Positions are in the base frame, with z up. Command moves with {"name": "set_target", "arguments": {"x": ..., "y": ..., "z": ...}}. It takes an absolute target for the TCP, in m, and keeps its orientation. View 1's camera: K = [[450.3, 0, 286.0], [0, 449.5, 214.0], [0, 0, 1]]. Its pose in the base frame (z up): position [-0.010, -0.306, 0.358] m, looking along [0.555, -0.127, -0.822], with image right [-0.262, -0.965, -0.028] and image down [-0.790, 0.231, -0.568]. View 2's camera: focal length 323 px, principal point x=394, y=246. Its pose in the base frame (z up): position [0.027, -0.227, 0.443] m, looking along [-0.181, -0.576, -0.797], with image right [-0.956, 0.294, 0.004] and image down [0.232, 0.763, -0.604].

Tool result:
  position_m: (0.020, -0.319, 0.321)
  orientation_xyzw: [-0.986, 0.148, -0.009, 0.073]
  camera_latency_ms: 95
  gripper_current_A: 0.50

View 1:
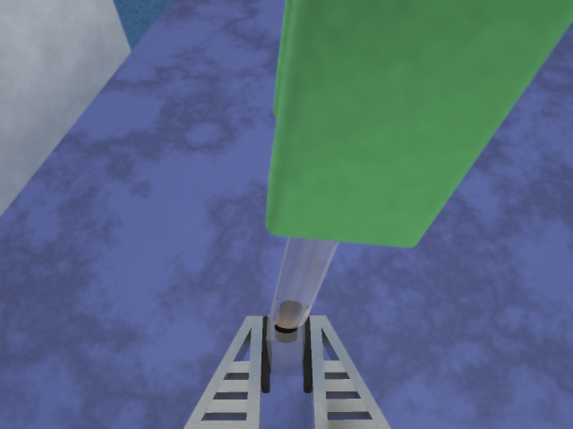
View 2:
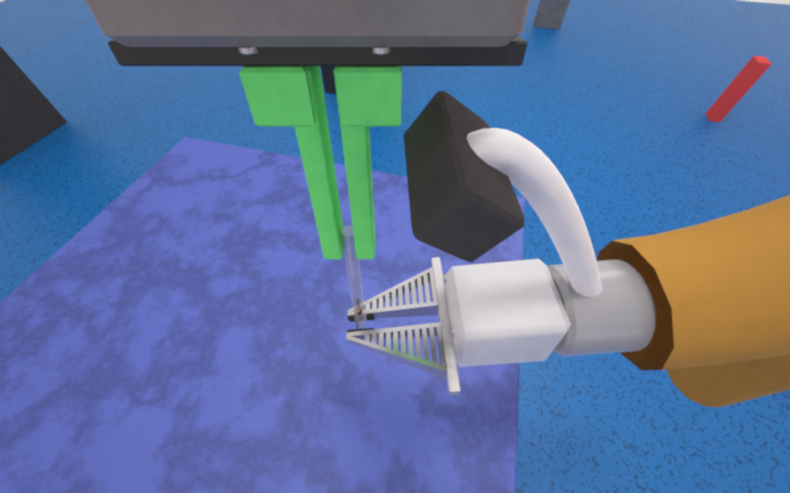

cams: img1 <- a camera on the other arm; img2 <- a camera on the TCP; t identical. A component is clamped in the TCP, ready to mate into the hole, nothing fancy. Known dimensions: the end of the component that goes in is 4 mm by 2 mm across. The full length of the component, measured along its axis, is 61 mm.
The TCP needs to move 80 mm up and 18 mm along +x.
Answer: {"name": "set_target", "arguments": {"x": 0.038, "y": -0.319, "z": 0.401}}
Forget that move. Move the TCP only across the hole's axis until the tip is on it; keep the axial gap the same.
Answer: {"name": "set_target", "arguments": {"x": 0.020, "y": -0.319, "z": 0.321}}
